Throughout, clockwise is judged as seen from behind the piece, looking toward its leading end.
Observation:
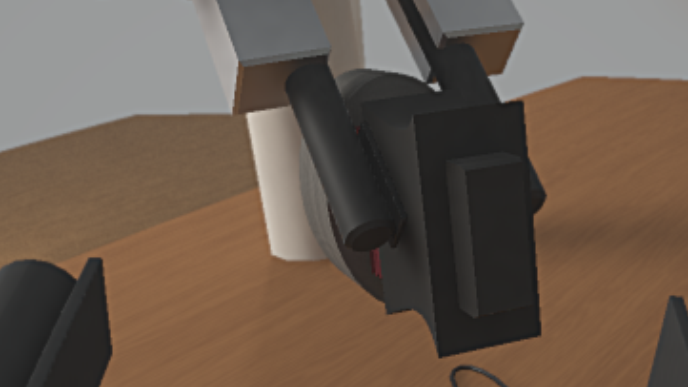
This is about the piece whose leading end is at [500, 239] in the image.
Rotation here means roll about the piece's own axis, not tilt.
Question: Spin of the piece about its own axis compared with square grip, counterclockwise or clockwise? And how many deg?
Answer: 0.0 degrees
